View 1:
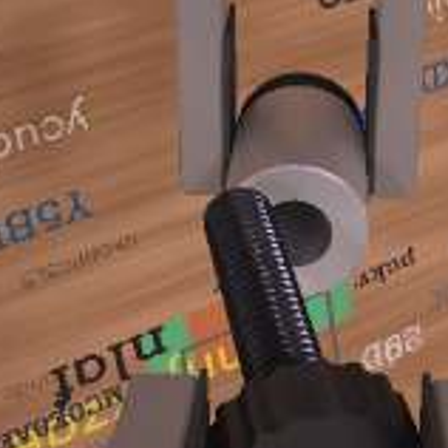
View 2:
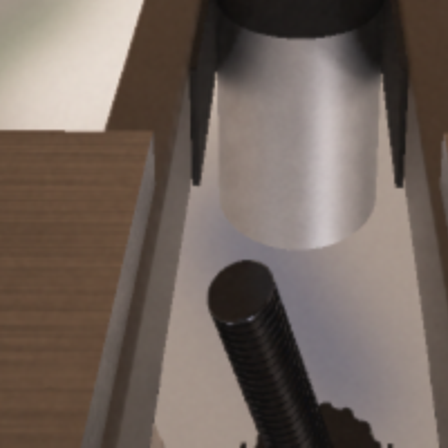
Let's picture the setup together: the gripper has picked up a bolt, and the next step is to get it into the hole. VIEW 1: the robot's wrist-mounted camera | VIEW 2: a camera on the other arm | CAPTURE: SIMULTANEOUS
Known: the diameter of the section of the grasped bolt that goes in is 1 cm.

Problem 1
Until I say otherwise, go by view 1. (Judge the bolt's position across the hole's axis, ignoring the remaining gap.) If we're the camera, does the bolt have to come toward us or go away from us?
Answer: away from us

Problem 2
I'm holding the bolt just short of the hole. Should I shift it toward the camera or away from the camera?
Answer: I should shift it away from the camera.

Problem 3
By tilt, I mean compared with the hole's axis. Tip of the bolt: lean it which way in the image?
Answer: Right

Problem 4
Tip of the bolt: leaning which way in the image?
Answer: Left

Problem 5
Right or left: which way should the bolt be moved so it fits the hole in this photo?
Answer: right

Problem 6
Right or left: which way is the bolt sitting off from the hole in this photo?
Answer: left

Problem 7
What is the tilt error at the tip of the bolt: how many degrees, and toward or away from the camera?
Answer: 7° toward the camera
